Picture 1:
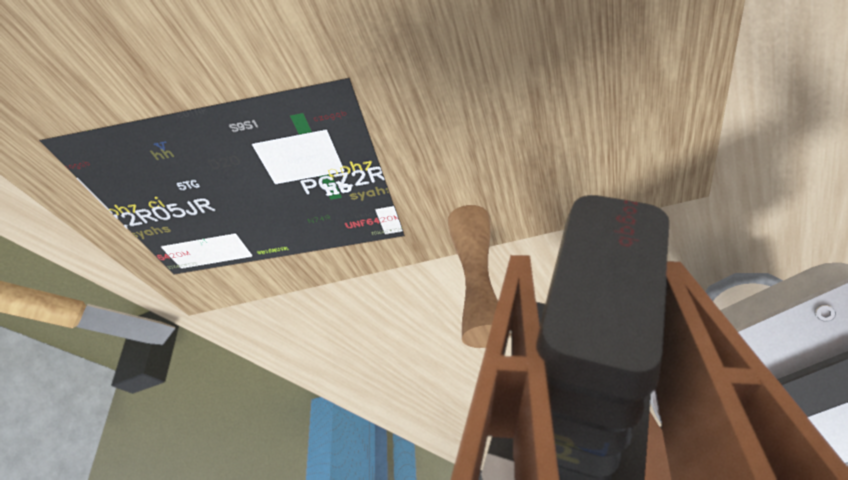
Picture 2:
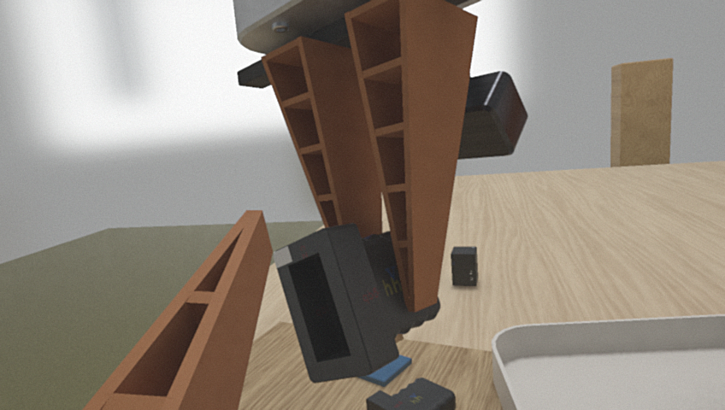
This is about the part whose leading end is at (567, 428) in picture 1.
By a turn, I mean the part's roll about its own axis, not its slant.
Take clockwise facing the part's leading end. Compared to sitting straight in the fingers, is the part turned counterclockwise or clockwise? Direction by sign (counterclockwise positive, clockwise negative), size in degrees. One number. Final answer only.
15

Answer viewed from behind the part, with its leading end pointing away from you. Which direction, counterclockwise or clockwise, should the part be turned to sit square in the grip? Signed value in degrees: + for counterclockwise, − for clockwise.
15

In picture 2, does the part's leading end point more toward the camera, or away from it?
toward
